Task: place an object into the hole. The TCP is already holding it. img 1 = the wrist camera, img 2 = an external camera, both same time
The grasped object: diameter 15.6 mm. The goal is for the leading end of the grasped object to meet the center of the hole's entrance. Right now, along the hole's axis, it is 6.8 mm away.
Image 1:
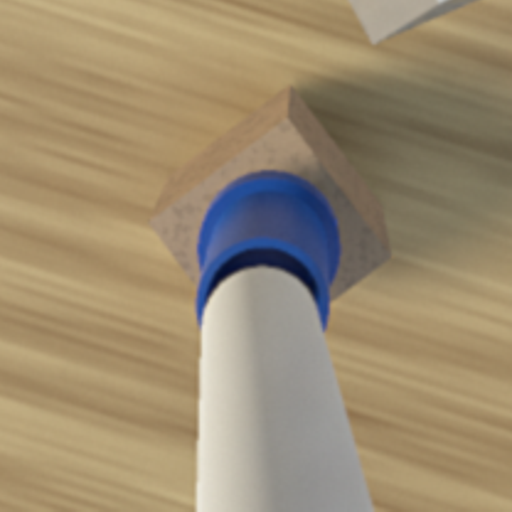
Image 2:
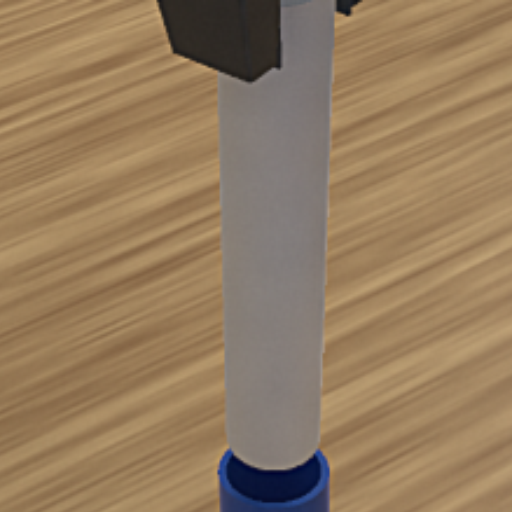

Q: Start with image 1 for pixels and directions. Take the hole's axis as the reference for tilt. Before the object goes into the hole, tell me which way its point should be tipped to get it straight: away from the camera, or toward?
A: Toward
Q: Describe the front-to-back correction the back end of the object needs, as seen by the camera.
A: Leaning away from the camera
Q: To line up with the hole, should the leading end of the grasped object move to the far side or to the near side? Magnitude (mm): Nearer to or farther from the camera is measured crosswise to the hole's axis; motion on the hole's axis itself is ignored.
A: 0 mm
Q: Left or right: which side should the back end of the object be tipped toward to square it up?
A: Left
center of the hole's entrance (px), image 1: (262, 304)
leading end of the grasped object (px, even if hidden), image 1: (260, 324)
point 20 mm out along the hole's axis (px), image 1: (255, 369)
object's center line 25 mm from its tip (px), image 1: (269, 397)
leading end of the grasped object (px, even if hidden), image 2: (273, 439)
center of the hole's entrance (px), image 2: (273, 470)
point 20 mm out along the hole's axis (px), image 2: (271, 375)
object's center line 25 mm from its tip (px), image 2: (273, 326)
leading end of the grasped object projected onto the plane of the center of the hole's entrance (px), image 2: (274, 470)
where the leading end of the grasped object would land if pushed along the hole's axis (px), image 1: (262, 304)
